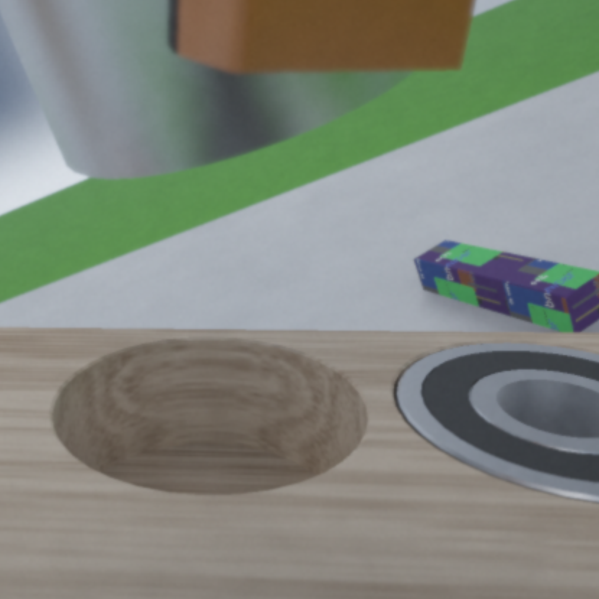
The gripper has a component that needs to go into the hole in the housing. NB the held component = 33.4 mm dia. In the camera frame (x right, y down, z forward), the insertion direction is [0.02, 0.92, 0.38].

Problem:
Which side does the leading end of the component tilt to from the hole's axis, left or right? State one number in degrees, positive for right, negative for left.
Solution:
+17
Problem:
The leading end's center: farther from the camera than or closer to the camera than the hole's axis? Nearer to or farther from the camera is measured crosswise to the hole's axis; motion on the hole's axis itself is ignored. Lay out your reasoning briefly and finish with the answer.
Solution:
Leading end at (238, 91), hole at (208, 400)
Gap along the axis ≈ 33.4 mm
Pushed straight in, it lands at (233, 418)
Its miss has a component of 17.5 px closer to the camera
Scale that way ≈ 4.58 px/mm
Offset = 17.5 / 4.58 = 3.8 mm
Final answer: closer
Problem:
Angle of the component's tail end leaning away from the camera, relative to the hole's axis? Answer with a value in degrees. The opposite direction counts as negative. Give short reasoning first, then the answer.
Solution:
If it were straight, the component would be seen about 84° from end-on
It's seen about 75° from end-on
Its tail end leans 84 - 75 = 9° closer to the camera, so its leading end points farther from the camera
Final answer: -9
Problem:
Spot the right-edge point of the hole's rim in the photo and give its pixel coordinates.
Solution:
(365, 403)
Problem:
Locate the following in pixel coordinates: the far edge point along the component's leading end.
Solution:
(228, 51)
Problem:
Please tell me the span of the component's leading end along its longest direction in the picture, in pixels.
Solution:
389 px
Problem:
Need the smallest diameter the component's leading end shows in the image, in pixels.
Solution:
102 px
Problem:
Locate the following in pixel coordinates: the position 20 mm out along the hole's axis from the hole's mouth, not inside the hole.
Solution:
(208, 225)
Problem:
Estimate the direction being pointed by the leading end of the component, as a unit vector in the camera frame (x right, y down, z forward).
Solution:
[0.33, 0.82, 0.47]
